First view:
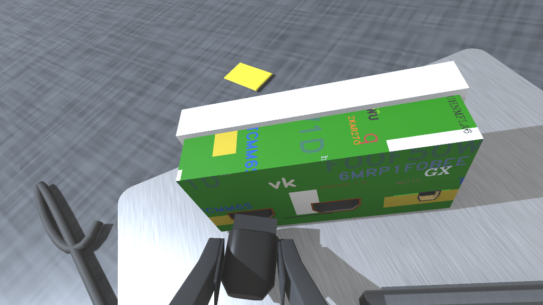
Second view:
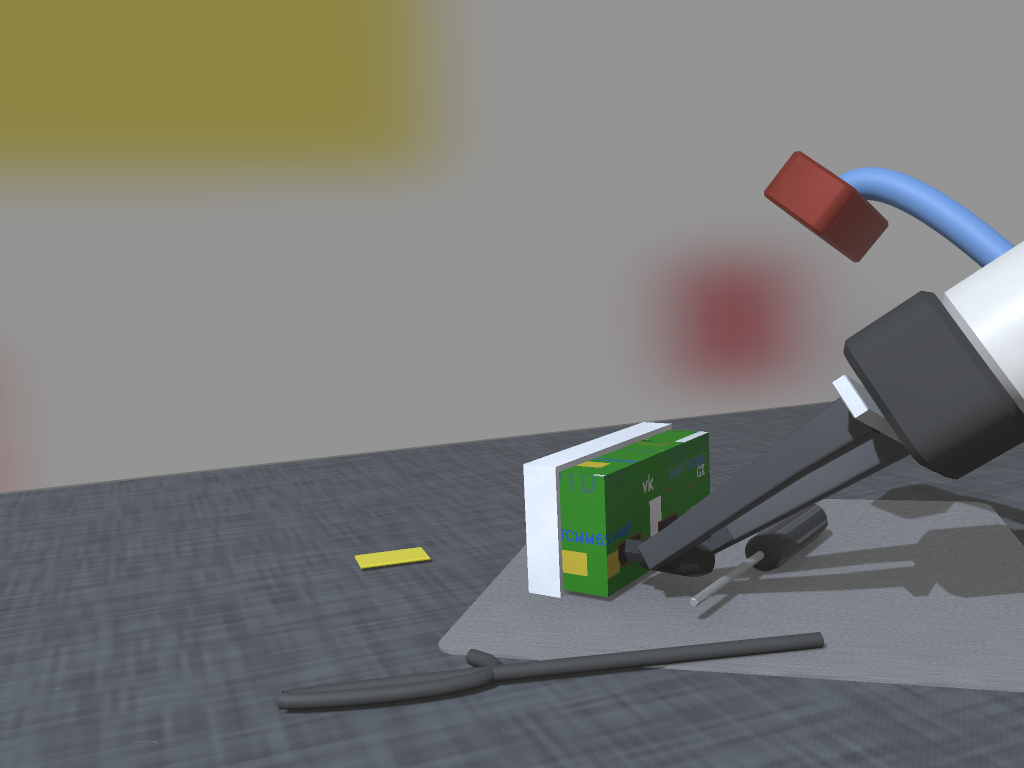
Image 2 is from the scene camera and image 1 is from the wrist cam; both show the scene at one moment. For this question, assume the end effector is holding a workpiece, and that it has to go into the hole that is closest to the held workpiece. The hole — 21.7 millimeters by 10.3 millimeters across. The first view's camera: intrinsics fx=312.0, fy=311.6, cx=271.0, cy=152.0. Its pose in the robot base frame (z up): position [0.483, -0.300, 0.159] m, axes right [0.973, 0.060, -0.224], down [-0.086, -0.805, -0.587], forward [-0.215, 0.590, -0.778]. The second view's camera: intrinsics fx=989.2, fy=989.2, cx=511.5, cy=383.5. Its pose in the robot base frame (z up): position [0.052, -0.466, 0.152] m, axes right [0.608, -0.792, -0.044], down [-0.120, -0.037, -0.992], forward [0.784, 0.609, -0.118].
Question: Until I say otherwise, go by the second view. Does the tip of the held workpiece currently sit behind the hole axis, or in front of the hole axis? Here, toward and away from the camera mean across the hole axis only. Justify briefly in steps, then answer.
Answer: The second view: tip at (636, 550), hole at (629, 550)
The first view: tip at (256, 219), hole at (252, 215)
Let g be the gap along the axis, d the offset away from the second view's camera, and s the offset downward in the second view
s ≈ -0.6 mm
In the second view it looks 3.1 mm out along the axis: 0.9 g + 0.44 d = 3.1
In the first view it looks 2.1 mm across the axis (right is positive): 1.0 d - 0.03 s = 2.1
Solving: g = 2.4 mm, d = 2.1 mm
Answer: behind
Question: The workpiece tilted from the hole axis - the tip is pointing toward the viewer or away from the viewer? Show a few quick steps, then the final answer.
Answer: If it were straight, the workpiece would be seen about 64° from end-on
It's seen about 58° from end-on
Its tail end leans 64 - 58 = 6° toward the viewer, so its tip points away from the viewer
Answer: away
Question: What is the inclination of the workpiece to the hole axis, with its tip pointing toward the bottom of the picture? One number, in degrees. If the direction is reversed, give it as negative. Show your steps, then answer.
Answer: Tip at (636, 550)
30 mm back along its center line: (693, 559)
If it were straight, that would be at (697, 558)
The difference has a component of 2.0 px toward the bottom of the picture
At about 2.27 px/mm, that's 2.0 / 2.27 = 0.9 mm
Its tail end leans asin(0.9 / 30) = 2° that way, so its tip points toward the top of the picture
Answer: -2
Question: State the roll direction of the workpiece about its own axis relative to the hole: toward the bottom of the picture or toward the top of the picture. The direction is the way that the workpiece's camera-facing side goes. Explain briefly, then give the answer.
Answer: Across its tip, its midline runs from (635, 560) to (638, 539)
Matched to the hole, that would run from (637, 560) to (636, 540)
So it's rolled about 17° toward the top of the picture
Answer: up
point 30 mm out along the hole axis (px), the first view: (250, 276)
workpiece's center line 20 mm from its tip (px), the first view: (250, 259)
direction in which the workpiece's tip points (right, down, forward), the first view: [0.10, -0.80, 0.59]
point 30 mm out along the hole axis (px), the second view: (690, 558)
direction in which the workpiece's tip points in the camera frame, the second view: [-0.76, -0.04, 0.64]
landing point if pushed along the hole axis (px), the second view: (631, 549)
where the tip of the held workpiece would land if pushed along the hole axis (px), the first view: (256, 215)
